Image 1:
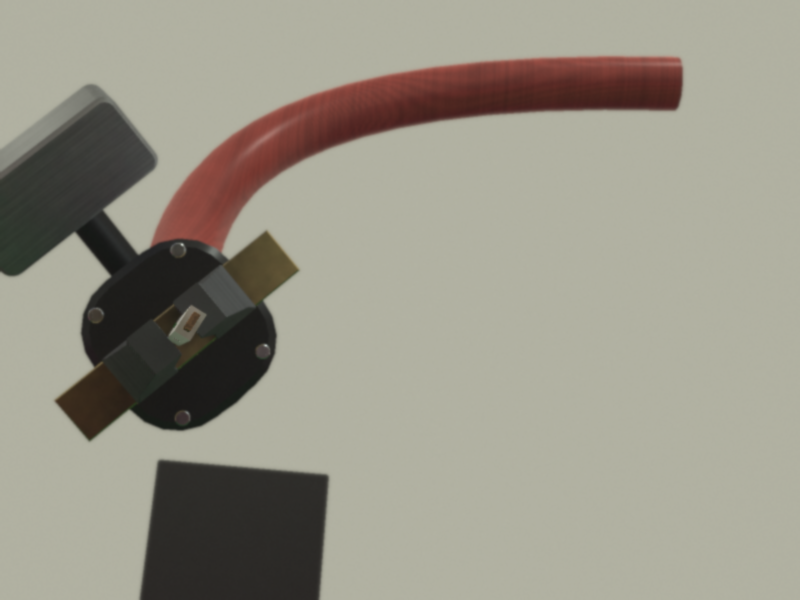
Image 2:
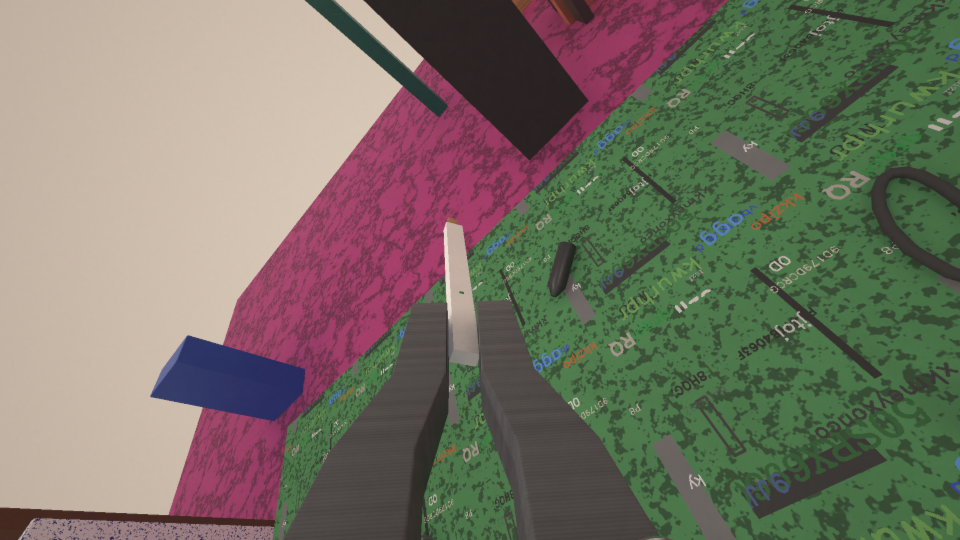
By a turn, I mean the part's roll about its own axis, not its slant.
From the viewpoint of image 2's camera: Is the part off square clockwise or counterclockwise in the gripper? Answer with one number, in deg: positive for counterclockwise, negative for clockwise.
-18
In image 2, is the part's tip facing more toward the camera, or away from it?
away
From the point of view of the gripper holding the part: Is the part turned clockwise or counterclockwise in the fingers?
clockwise
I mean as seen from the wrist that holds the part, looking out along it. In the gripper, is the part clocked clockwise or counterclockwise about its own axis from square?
clockwise
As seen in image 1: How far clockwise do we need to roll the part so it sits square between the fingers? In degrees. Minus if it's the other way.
18
